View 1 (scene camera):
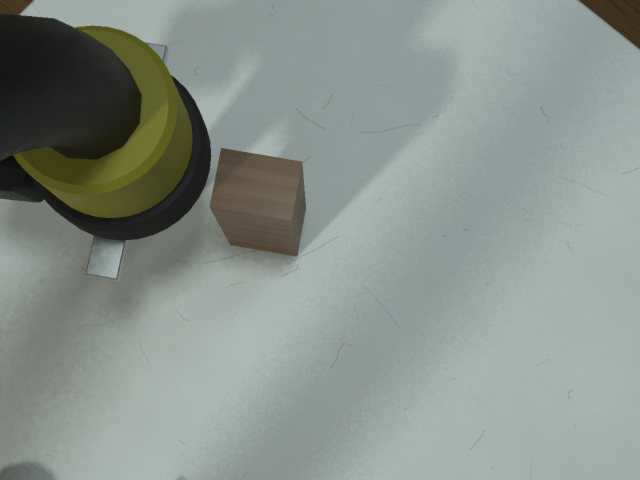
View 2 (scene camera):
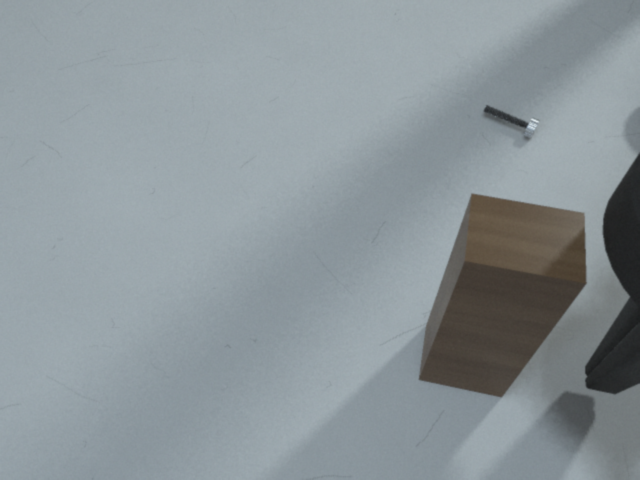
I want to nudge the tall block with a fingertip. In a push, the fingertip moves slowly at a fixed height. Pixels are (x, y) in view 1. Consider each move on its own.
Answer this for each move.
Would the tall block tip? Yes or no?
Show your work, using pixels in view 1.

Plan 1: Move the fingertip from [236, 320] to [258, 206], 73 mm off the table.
Center of mass: [262, 207]
The push is 73 mm up, and the edge of the base is 15 mm past the center of mass.
Tipping takes table friction over about 0.2, and most tables have more.
Answer: Yes

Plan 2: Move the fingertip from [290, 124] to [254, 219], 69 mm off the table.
Center of mass: [262, 207]
The push is 69 mm up, and the edge of the base is 15 mm past the center of mass.
Tipping takes table friction over about 0.2, and most tables have more.
Answer: Yes
